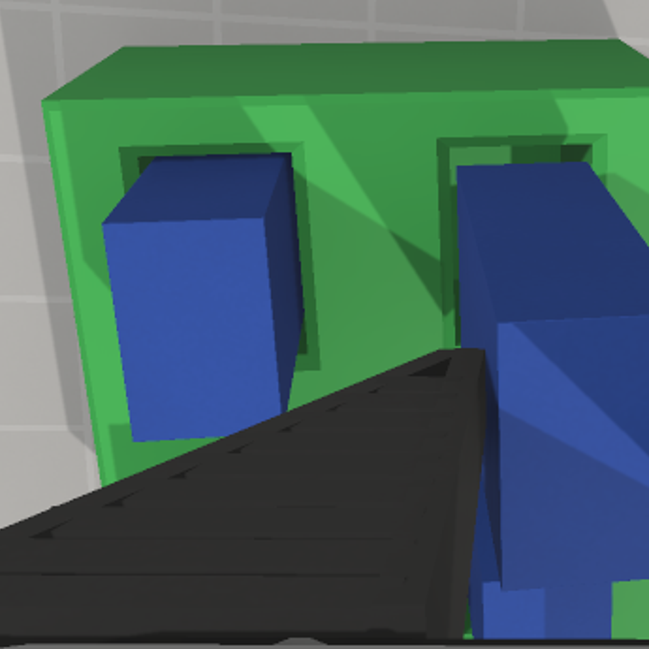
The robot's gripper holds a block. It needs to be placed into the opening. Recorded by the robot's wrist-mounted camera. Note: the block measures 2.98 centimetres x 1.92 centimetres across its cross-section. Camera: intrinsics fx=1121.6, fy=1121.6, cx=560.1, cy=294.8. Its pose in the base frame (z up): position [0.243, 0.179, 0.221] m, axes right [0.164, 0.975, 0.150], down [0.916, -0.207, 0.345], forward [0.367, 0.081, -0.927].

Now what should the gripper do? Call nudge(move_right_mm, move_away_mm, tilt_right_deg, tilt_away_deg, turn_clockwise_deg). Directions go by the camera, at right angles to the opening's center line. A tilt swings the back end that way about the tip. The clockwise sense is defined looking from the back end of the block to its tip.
nudge(0.6, 0.8, 0, 0, 0)
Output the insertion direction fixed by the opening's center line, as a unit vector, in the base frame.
[0.00, 0.00, -1.00]
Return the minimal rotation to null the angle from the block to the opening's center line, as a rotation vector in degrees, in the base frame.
[0, 0, 0]
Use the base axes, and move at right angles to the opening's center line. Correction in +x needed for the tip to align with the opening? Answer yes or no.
Yes
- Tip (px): (522, 260)
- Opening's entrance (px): (523, 251)
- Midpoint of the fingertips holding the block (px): (581, 386)
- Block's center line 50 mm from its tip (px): (576, 405)
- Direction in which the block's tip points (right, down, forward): [-0.15, -0.35, 0.93]
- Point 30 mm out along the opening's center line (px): (551, 321)
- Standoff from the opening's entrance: 6 mm
